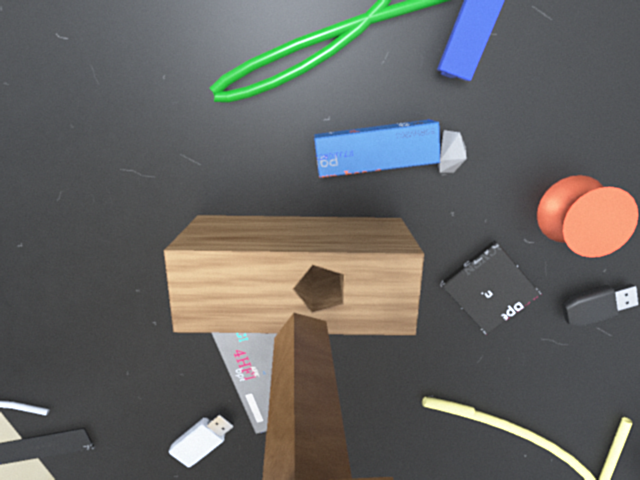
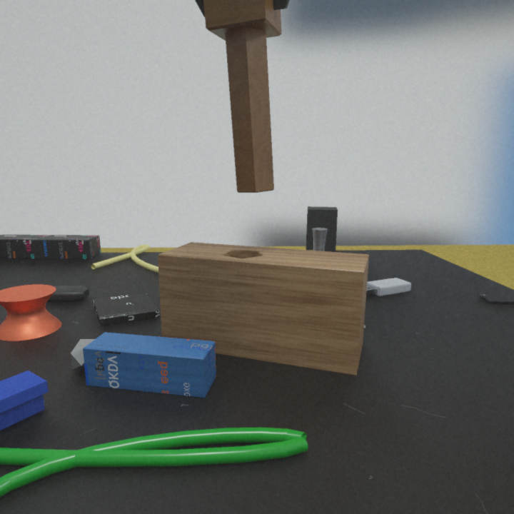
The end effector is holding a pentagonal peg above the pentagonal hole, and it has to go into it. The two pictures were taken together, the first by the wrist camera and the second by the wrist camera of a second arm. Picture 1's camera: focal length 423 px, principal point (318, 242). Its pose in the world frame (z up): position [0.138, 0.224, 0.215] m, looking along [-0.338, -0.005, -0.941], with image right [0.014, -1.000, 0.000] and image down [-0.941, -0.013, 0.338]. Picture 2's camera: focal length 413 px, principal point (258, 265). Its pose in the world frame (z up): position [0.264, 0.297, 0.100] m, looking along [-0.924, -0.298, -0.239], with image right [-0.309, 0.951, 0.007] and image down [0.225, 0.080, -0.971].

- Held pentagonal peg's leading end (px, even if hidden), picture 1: (303, 335)
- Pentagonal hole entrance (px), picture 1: (320, 289)
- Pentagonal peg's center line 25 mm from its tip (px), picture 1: (305, 378)
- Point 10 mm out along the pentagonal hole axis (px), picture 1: (321, 300)
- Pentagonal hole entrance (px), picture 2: (242, 253)
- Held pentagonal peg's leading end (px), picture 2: (255, 191)
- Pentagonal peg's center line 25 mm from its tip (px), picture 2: (252, 141)
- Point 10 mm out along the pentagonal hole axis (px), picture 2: (242, 235)
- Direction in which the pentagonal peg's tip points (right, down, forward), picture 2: [0.06, 0.96, 0.27]
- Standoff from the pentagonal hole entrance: 0.0335 m
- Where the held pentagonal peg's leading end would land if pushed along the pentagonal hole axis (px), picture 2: (255, 253)
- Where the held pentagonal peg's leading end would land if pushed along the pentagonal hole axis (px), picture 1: (305, 293)
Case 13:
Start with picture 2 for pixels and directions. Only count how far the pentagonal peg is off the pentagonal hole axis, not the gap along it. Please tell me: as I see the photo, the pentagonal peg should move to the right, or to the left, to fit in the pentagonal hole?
To the left
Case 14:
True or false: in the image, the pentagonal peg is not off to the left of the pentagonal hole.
True
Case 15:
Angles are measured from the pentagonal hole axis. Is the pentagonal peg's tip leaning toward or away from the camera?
It's leaning away from the camera.
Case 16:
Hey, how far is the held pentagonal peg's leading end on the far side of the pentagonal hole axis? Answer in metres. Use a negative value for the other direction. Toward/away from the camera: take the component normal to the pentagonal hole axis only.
-0.0005
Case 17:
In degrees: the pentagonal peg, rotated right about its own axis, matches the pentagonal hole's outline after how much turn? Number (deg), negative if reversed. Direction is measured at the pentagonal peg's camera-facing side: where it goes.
-1
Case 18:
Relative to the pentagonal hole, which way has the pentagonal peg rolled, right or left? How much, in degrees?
1 deg right
